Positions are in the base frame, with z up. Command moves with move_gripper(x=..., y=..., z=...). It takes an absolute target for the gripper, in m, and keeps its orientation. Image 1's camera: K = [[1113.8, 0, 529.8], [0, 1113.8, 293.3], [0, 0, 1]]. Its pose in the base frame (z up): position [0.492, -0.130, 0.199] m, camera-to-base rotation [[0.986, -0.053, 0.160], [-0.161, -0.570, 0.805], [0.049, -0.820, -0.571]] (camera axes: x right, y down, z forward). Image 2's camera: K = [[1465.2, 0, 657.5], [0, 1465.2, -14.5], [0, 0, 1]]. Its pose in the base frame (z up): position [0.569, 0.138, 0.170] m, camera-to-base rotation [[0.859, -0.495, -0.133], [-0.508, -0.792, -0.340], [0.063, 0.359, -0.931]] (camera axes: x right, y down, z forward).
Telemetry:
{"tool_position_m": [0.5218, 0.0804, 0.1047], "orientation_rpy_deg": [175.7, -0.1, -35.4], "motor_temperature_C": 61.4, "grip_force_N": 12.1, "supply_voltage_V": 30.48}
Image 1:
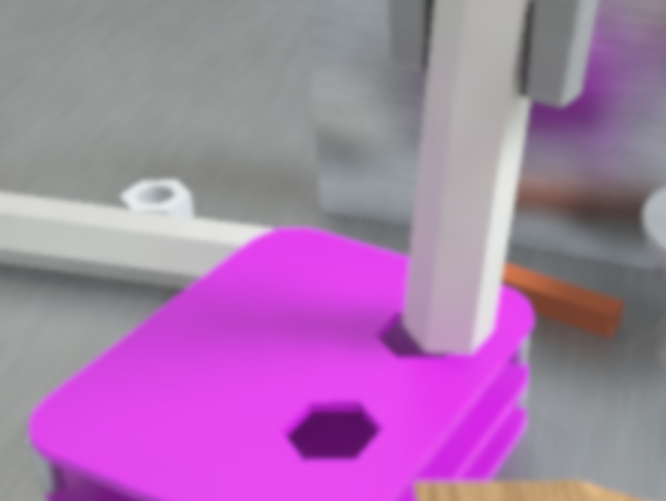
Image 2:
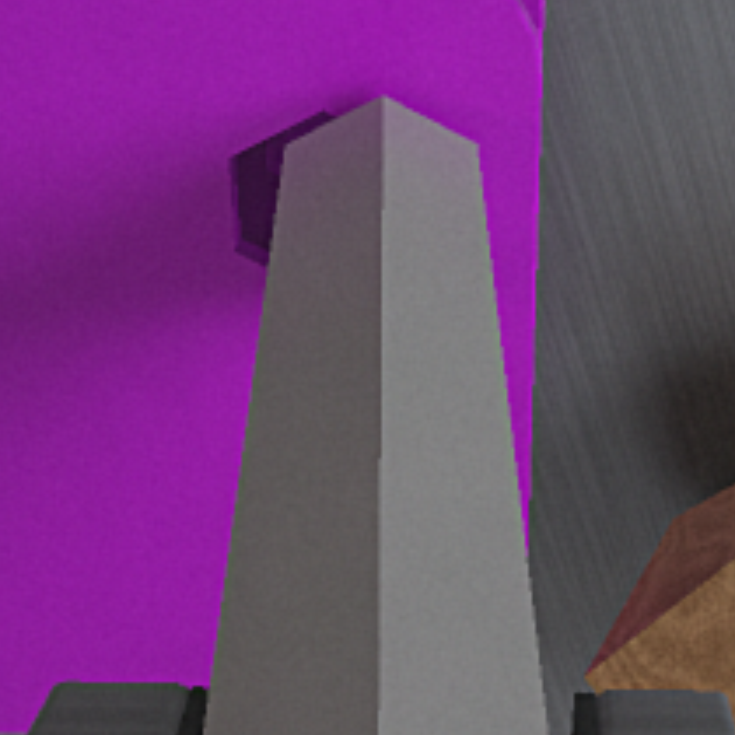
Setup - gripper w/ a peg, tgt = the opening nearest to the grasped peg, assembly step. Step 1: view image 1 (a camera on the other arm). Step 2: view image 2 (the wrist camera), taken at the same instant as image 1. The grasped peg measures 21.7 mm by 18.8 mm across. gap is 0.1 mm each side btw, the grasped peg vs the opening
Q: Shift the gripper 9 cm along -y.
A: move_gripper(x=0.5218, y=-0.0096, z=0.1047)
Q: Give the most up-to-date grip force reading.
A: 12.1 N
